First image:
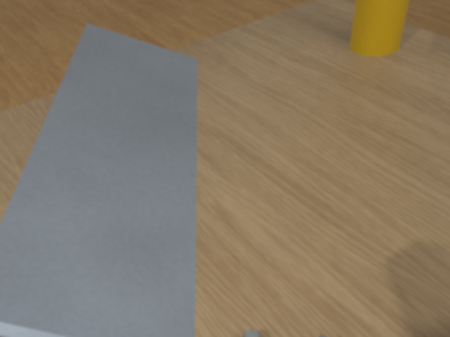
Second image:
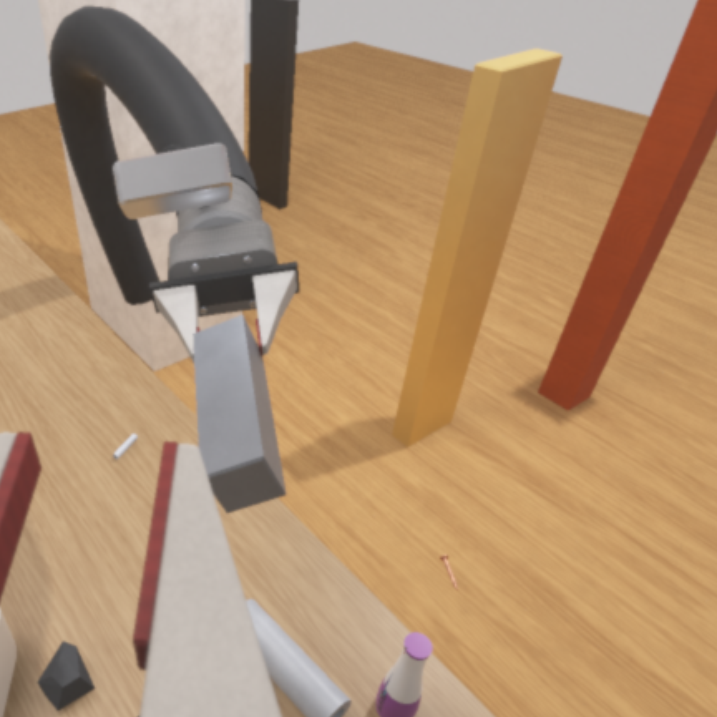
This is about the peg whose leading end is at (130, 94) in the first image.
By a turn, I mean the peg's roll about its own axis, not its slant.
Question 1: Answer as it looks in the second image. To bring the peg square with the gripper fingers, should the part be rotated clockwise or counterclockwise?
Clockwise
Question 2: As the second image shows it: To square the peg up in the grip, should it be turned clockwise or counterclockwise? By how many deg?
Clockwise, 15°
